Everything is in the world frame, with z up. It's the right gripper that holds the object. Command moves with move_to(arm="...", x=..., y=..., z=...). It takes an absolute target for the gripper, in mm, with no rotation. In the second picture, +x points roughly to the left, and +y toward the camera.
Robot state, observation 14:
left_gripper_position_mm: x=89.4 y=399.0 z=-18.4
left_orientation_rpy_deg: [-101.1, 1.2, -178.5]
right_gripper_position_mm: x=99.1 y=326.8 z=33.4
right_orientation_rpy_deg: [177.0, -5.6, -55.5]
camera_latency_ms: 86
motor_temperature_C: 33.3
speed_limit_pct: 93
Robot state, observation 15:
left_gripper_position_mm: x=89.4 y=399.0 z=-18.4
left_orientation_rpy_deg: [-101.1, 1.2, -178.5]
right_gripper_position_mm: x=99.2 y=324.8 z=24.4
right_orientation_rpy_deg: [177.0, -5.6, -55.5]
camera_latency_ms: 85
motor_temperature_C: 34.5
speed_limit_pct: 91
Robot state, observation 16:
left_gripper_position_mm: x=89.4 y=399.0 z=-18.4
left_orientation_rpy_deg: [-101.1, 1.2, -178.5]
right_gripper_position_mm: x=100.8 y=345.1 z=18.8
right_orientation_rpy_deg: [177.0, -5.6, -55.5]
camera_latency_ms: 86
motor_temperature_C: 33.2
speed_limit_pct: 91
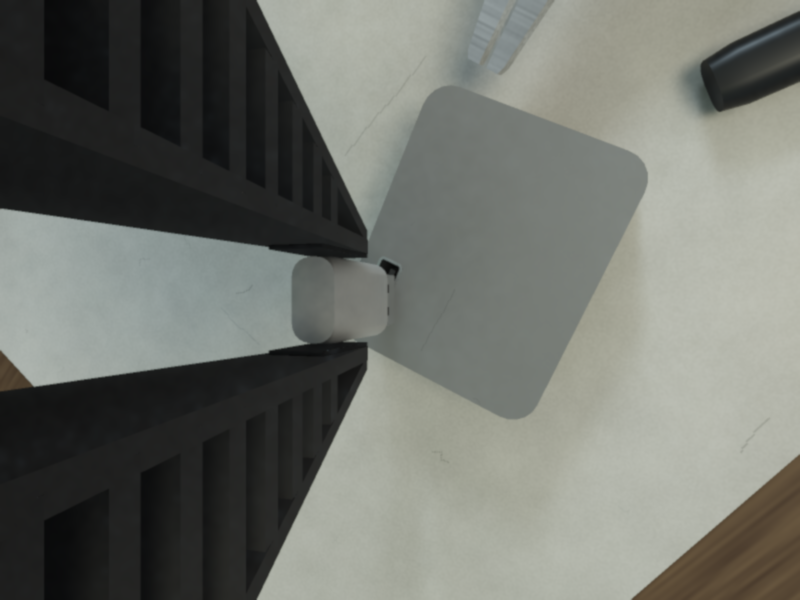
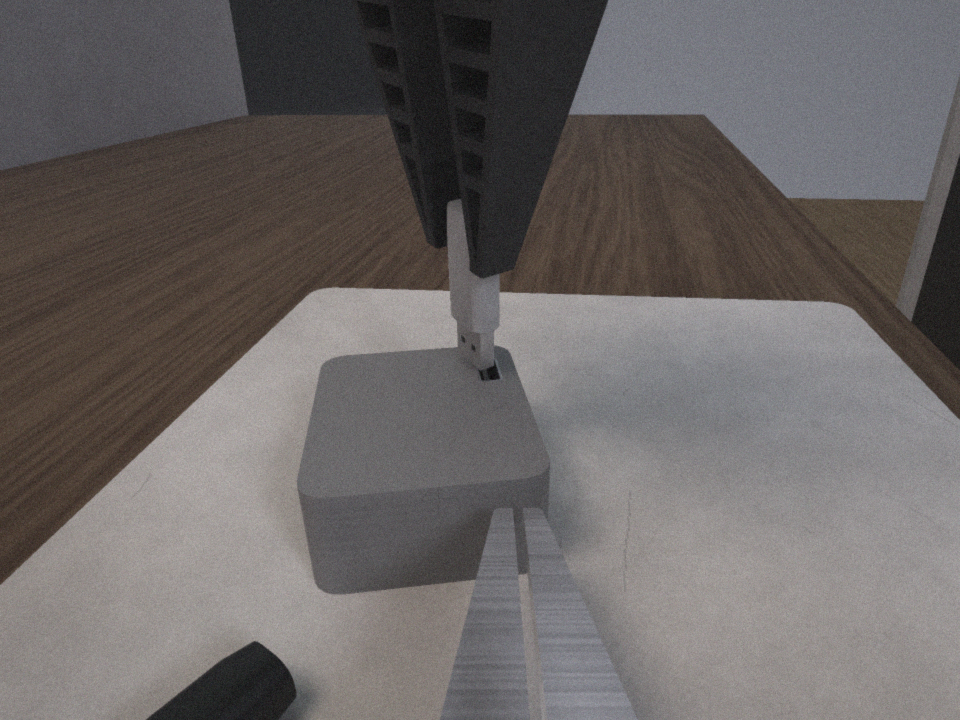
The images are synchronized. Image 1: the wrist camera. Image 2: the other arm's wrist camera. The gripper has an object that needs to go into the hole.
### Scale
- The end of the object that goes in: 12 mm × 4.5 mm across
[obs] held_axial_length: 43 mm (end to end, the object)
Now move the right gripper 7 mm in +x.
move_to(arm="right", x=107.8, y=345.1, z=18.8)

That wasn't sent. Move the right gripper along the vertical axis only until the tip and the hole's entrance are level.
move_to(arm="right", x=100.8, y=345.1, z=16.3)

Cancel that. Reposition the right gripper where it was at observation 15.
move_to(arm="right", x=99.2, y=324.8, z=24.4)
